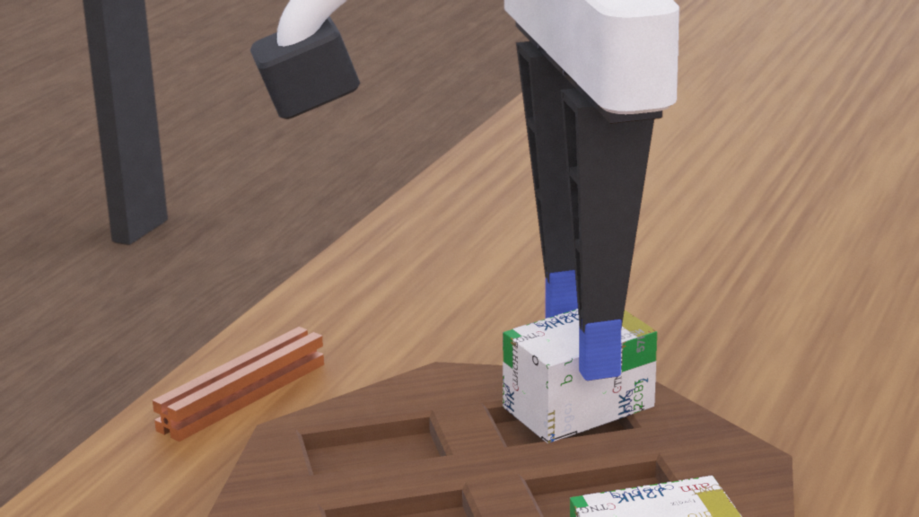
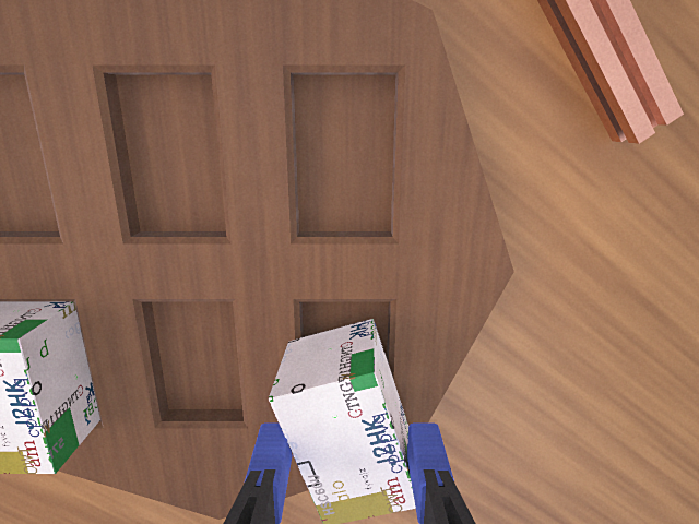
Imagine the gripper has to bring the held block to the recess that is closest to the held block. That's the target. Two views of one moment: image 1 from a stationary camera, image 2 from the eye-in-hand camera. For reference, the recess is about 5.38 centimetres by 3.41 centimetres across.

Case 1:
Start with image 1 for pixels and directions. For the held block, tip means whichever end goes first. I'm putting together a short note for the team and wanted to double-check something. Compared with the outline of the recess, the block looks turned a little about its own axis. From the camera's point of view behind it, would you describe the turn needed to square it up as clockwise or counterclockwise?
Clockwise
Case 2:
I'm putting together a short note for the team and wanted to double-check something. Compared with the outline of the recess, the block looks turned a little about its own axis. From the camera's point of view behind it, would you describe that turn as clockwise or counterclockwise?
Counterclockwise
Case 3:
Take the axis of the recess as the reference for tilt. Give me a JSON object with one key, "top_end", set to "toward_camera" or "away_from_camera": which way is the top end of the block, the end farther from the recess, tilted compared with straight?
{"top_end": "toward_camera"}
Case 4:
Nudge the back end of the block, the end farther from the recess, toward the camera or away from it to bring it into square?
Away from it
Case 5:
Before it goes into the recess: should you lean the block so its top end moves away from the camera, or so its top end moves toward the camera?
away
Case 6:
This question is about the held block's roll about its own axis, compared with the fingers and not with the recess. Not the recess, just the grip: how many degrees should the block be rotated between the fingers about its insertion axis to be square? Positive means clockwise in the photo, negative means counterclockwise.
18°
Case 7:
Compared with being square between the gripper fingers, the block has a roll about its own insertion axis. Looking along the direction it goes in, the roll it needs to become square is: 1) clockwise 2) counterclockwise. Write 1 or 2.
1
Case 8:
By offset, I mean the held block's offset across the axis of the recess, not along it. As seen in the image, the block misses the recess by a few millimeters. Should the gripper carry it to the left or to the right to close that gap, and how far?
To the left, 7.5 mm
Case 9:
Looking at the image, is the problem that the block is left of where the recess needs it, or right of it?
It's right of it.
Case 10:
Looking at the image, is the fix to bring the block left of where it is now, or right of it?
The fix is to bring it left.
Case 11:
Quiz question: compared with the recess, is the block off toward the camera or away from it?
Away from it
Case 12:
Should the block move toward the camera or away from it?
toward
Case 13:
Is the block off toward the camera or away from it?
away
